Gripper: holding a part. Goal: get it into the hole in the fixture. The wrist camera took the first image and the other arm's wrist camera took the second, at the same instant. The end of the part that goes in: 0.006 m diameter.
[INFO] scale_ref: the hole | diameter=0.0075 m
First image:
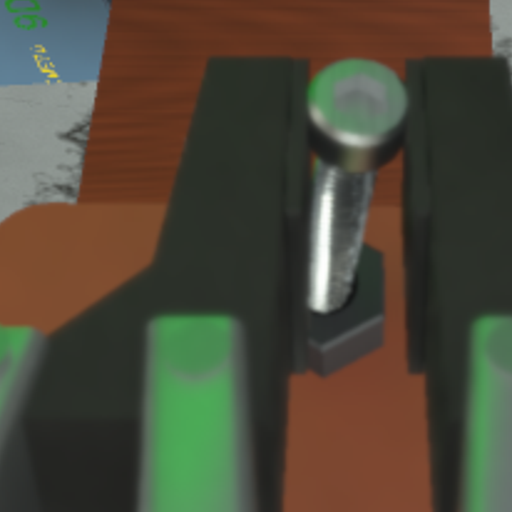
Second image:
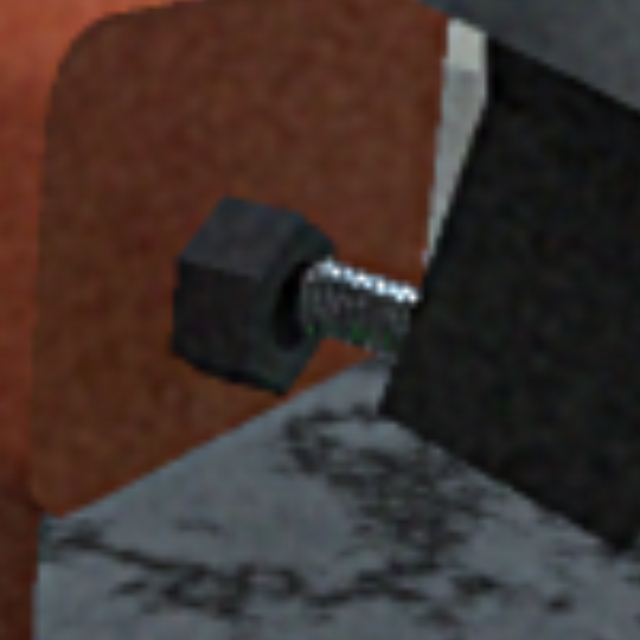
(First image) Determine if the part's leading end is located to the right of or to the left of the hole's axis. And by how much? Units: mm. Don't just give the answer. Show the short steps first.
Tip at (322, 286), hole at (324, 282)
Gap along the axis ≈ 1.7 mm
Pushed straight in, it lands at (322, 294)
Its miss has a component of 2.0 px to the left
Scale that way ≈ 9.17 px/mm
Offset = 2.0 / 9.17 = 0.2 mm
Answer: Left, 0.2 mm

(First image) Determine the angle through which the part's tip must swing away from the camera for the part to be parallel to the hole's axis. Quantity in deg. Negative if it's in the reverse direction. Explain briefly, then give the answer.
If it were straight, the part would be seen about 26° from end-on
It's seen about 28° from end-on
Its rear end leans 28 - 26 = 2° further from the camera, so its tip points nearer to the camera
Answer: 2

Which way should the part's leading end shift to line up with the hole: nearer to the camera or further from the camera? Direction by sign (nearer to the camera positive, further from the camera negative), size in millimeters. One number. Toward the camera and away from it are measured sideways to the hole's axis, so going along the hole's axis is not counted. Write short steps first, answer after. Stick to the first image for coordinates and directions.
The first image: tip at (322, 286), hole at (324, 282)
The second image: tip at (317, 295), hole at (296, 307)
Let g be the gap along the axis, d the offset away from the first image's camera, and s the offset to the right in the first image
s ≈ -0.2 mm
In the first image it looks -0.4 mm out along the axis: 0.44 g + 0.9 d = -0.4
In the second image it looks 1.4 mm out along the axis: 0.9 g + 0.17 d - 0.4 s = 1.4
Solving: g = 1.7 mm, d = -1.3 mm
Answer: -1.3

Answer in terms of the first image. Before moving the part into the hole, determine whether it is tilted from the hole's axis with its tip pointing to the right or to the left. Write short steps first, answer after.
Tip at (322, 286)
30 mm back along its center line: (354, 129)
If it were straight, that would be at (316, 134)
The difference has a component of 38.2 px to the right
At about 11.02 px/mm, that's 38.2 / 11.02 = 3.5 mm
Its rear end leans asin(3.5 / 30) = 7° that way, so its tip points to the left
Answer: Left

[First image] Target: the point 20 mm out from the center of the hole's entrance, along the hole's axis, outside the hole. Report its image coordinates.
(320, 188)

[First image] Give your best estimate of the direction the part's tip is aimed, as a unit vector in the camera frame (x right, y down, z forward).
[-0.11, 0.67, 0.73]

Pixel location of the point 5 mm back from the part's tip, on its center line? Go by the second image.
(370, 311)

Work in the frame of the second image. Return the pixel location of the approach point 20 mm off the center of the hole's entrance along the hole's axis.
(529, 364)

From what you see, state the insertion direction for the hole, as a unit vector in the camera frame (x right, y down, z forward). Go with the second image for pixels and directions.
[-0.84, -0.20, 0.51]

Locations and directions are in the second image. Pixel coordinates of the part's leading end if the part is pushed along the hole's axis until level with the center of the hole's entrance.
(298, 290)

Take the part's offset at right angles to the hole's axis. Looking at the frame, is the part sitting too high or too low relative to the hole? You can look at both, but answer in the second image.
Too high

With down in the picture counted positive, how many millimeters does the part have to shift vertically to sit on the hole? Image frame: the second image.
1.3 mm
